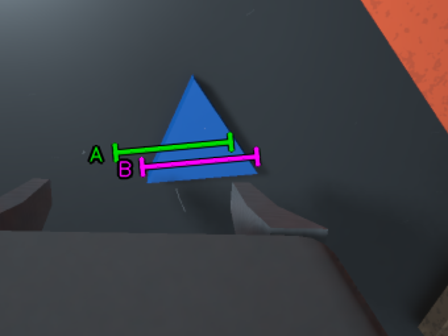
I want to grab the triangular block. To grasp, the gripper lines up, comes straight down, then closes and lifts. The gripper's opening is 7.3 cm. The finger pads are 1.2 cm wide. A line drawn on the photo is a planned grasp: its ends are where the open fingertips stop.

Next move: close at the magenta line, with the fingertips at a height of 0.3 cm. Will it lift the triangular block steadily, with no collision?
Yes.
